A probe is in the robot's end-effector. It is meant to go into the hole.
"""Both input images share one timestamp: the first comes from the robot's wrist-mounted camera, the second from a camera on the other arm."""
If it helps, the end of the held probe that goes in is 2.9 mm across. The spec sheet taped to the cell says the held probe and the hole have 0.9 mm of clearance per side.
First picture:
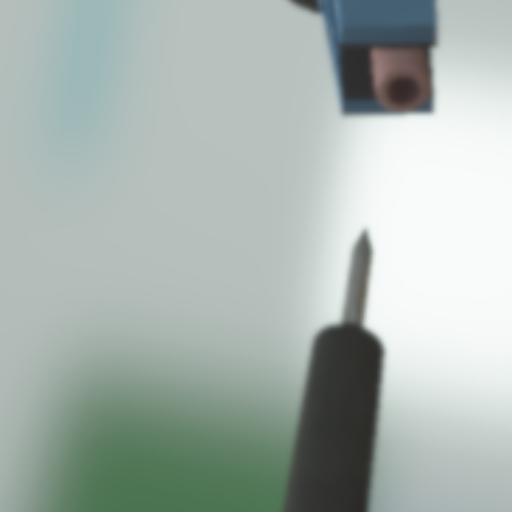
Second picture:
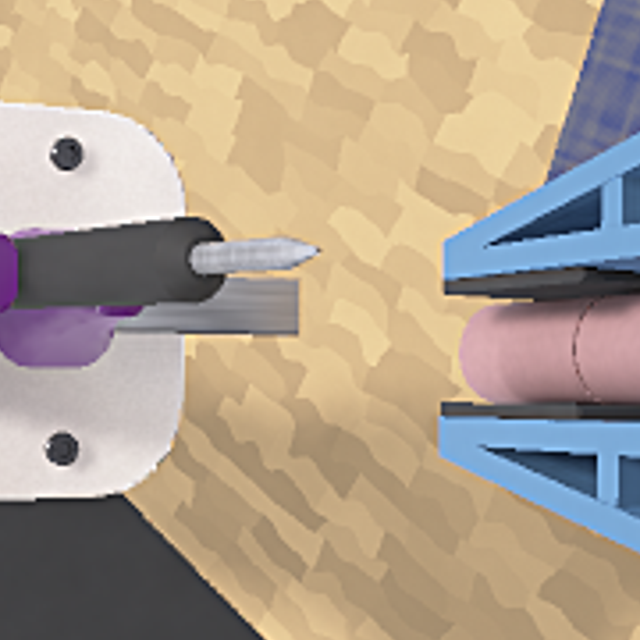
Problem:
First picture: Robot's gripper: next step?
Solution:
Tilt the probe's rear end 8 deg to the right, pivoting on its tip. Move the probe 6.5 mm to the right and 8.1 mm nearer to the camera. Then slide it straight in.
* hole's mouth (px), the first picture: (403, 91)
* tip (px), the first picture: (366, 227)
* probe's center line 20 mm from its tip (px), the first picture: (348, 348)
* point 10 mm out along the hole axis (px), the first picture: (408, 134)
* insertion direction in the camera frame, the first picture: [0.00, -0.49, 0.87]
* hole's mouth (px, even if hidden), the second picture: (497, 353)
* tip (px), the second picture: (319, 250)
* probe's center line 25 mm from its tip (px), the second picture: (166, 261)
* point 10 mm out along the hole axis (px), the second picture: (424, 355)
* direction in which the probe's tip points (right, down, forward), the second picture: [0.72, 0.02, -0.70]
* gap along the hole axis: 17.6 mm
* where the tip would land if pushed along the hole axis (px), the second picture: (435, 232)
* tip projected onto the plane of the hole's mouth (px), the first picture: (360, 143)
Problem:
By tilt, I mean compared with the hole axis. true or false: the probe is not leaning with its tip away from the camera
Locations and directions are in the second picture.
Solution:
false
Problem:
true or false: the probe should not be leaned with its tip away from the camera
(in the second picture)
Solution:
true
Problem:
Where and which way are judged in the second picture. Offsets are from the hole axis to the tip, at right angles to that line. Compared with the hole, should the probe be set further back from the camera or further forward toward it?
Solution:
Further back
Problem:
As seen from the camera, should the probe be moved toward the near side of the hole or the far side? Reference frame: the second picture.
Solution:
far
